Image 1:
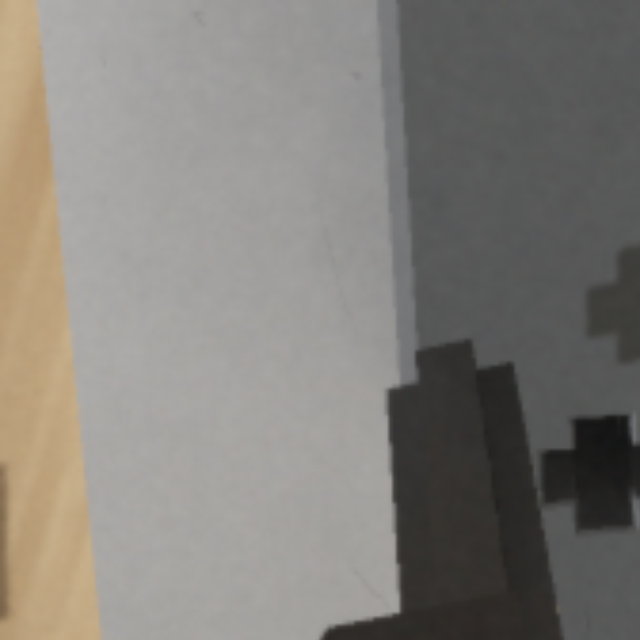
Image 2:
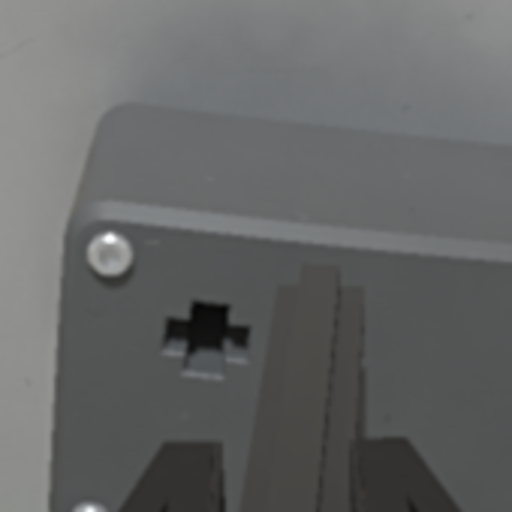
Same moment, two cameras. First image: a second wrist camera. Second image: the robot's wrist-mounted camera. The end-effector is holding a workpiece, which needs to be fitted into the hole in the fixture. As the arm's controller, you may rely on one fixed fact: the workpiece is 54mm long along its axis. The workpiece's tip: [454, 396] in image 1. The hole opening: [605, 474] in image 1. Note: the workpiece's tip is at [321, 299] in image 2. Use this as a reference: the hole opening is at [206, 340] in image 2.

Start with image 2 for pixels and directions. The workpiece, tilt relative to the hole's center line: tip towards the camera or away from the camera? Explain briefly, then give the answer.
If it were straight, the workpiece would be seen about 29° from end-on
It's seen about 32° from end-on
Its back end leans 32 - 29 = 3° away from the camera, so its tip points towards the camera
Answer: Towards
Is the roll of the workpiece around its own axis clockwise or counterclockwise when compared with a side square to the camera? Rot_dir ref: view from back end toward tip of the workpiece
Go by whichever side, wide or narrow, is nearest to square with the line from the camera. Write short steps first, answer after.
Across its tip, its midline runs from [278, 298] to [364, 301]
Square to the camera, that would run from [278, 294] to [364, 304]
So it's rolled about 6° counterclockwise
Answer: Counterclockwise
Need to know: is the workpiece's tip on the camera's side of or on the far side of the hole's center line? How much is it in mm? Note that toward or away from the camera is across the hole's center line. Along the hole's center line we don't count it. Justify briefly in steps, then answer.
Image 2: tip at [321, 299], hole at [206, 340]
Image 1: tip at [454, 396], hole at [605, 474]
Let g be the gap along the axis, d the offset away from image 2's camera, and s the offset to the right in image 2
s ≈ 12.5 mm
In image 2 it looks -5.2 mm out along the axis: 0.51 g + 0.86 d - 0.06 s = -5.2
In image 1 it looks -9.8 mm across the axis (right is positive): 1.0 d - 0.01 s = -9.8
Solving: g = 7.6 mm, d = -9.7 mm
Answer: Camera's side, 9.7 mm
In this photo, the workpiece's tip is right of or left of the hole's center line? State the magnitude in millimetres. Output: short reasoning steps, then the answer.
Tip at [321, 299], hole at [206, 340]
Gap along the axis ≈ 7.9 mm
Pushed straight in, it lands at [318, 266]
Its miss has a component of 112.1 px right
Scale that way ≈ 8.94 px/mm
Offset = 112.1 / 8.94 = 12.5 mm
Answer: Right, 12.5 mm
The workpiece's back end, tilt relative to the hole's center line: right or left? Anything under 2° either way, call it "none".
Left
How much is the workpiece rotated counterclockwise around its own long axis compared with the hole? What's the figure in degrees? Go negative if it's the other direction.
8
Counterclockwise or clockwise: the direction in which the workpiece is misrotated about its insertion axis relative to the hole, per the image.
counterclockwise
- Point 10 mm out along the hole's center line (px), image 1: [615, 544]
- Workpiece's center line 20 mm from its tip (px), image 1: [475, 571]
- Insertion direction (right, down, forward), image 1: [-0.08, -0.23, 0.97]
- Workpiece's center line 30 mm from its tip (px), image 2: [301, 474]
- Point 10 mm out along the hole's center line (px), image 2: [203, 386]
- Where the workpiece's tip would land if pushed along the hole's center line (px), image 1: [453, 347]
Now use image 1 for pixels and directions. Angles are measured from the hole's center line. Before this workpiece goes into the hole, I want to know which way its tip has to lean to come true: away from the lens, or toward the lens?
Away from the lens
